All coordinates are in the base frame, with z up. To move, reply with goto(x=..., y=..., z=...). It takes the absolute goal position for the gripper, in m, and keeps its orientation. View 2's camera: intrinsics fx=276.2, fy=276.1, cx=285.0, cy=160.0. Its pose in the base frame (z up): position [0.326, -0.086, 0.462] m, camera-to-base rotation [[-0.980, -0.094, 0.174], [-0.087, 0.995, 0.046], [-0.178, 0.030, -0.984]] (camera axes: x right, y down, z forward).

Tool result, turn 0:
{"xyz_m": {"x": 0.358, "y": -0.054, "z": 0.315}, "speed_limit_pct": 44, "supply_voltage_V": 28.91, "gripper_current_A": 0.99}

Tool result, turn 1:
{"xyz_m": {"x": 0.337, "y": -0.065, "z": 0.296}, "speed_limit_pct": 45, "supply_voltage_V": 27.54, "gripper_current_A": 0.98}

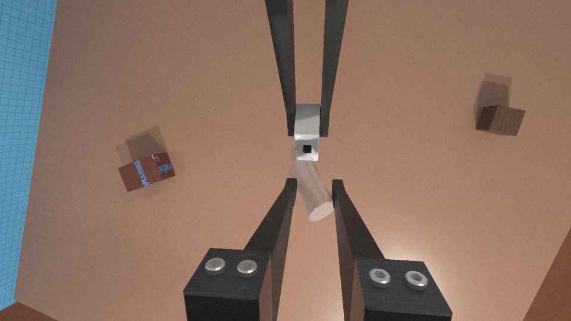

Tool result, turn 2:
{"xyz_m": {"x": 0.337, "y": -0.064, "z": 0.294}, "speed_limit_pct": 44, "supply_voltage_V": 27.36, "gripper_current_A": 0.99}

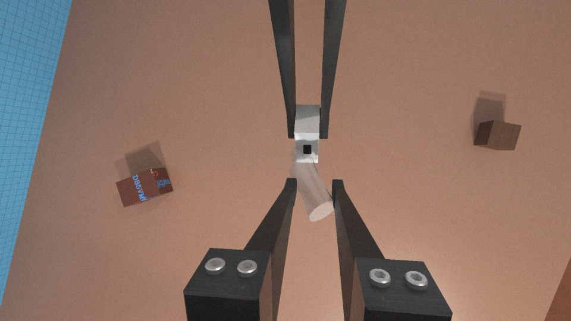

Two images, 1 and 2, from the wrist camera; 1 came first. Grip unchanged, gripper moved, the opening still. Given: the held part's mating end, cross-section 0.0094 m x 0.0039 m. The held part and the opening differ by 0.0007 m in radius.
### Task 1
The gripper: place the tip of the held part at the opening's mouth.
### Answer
goto(x=0.328, y=-0.066, z=0.293)
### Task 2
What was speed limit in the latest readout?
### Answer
44%
